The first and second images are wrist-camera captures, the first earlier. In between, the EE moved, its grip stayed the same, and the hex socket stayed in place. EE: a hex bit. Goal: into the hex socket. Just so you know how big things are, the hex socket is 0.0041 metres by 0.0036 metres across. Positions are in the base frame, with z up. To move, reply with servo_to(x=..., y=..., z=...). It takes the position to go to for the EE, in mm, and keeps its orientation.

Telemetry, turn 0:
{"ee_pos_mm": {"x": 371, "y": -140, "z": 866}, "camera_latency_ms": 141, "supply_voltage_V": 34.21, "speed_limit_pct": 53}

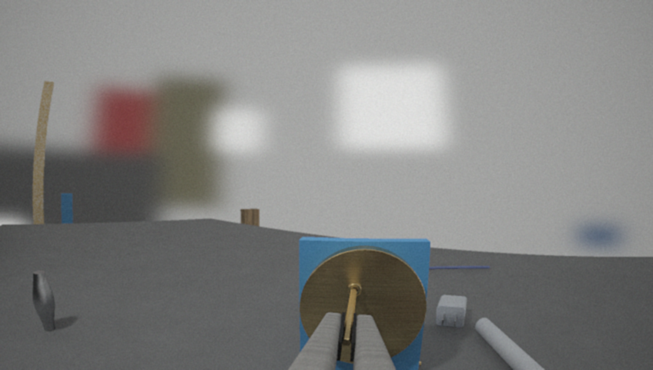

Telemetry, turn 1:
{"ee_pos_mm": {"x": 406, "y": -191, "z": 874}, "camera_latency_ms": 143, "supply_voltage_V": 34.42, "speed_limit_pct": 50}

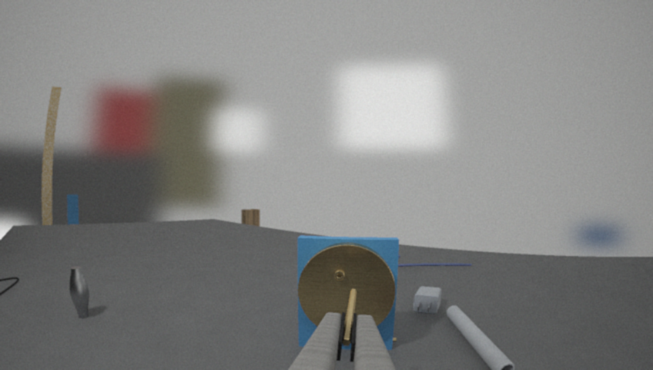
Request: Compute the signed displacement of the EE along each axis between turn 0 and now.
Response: {"x": 35, "y": -51, "z": 8}
